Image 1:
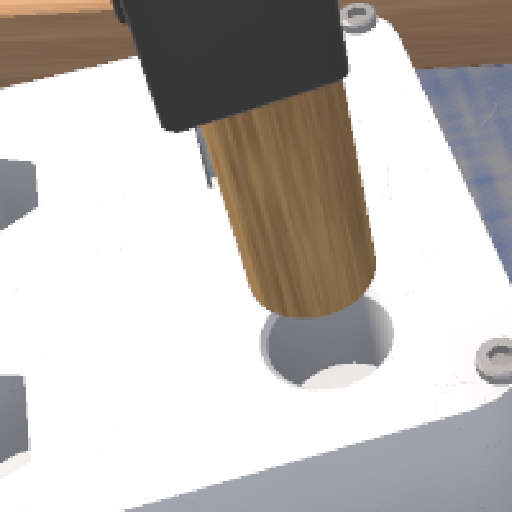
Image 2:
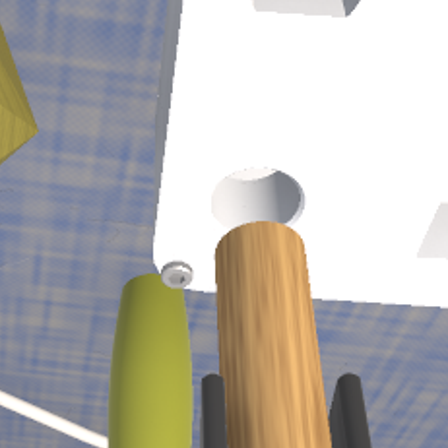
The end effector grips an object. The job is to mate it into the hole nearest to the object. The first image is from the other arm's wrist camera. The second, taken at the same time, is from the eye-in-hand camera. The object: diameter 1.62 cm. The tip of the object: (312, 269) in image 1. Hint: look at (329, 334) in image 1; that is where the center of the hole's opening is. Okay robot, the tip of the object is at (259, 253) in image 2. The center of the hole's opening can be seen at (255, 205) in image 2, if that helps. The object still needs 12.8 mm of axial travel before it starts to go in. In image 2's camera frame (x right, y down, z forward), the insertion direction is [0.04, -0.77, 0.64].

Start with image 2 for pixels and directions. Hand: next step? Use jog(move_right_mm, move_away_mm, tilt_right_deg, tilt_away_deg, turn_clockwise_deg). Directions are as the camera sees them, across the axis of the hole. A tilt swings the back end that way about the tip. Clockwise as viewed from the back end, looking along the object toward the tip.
jog(0.0, 0.2, 0, 0, 0)
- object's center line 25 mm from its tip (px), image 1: (275, 115)
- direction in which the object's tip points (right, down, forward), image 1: [0.08, 0.66, 0.75]
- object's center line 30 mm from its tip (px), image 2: (271, 389)
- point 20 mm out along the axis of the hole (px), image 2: (262, 283)
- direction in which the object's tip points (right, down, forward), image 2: [0.04, -0.77, 0.64]
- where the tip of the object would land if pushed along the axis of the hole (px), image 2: (255, 204)
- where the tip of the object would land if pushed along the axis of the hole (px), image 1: (328, 334)
